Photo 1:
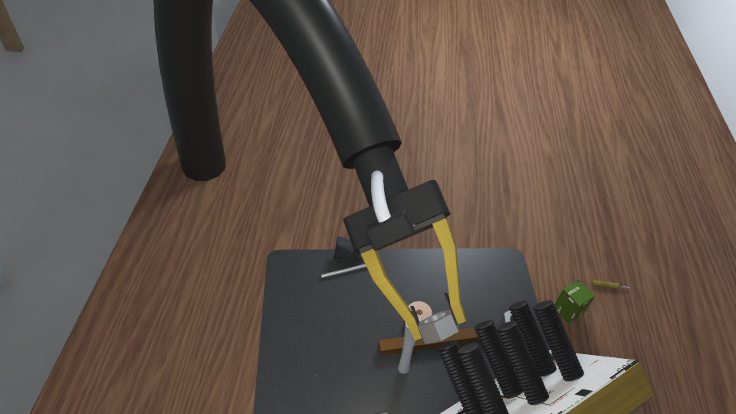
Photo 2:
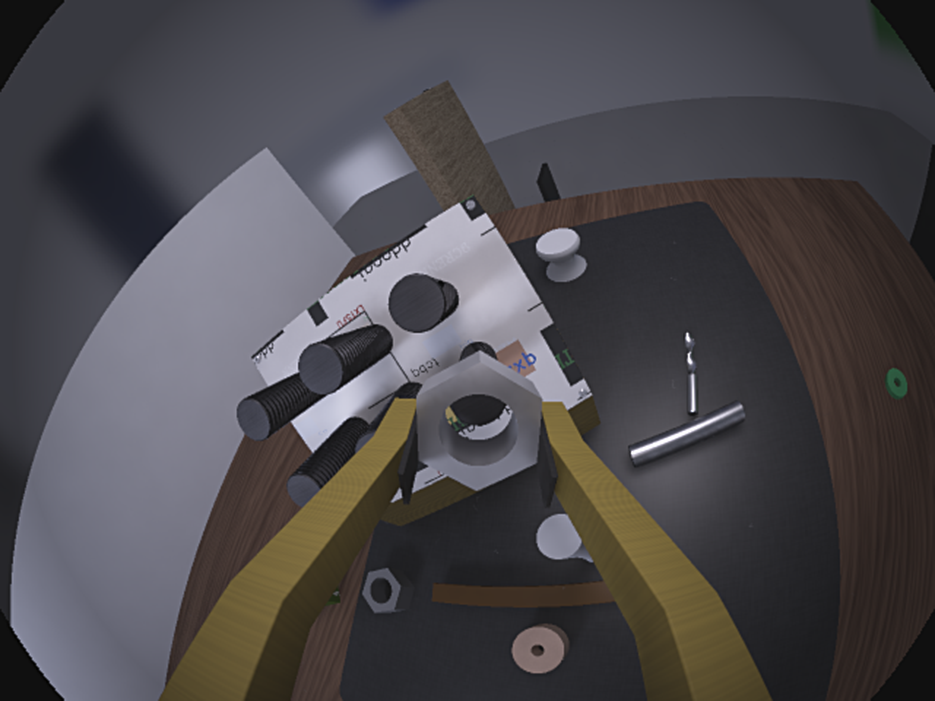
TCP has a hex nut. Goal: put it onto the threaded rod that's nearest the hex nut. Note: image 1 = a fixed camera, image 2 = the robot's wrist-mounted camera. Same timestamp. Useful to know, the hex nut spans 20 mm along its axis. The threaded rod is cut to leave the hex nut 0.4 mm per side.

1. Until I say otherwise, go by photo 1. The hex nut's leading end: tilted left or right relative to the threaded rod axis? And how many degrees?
0 deg
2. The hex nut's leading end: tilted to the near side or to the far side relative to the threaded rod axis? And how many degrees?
0 deg
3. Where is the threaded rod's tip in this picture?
(446, 344)
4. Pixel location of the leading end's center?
(442, 335)
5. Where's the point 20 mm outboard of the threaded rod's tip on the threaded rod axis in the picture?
(439, 327)
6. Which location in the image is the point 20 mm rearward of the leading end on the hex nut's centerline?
(435, 318)
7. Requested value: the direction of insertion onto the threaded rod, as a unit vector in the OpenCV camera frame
[0.40, 0.92, -0.02]
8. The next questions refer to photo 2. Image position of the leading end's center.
(478, 409)
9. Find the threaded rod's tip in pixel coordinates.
(477, 400)
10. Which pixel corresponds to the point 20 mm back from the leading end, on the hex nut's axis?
(478, 431)
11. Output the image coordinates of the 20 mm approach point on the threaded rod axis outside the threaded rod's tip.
(477, 418)
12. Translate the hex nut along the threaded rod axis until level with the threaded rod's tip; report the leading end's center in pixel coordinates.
(478, 399)
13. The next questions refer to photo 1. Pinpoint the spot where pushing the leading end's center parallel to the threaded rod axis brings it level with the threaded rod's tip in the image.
(446, 345)
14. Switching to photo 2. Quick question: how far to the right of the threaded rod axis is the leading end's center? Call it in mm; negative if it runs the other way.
0.3
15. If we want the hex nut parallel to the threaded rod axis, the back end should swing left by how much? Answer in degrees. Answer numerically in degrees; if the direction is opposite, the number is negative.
0
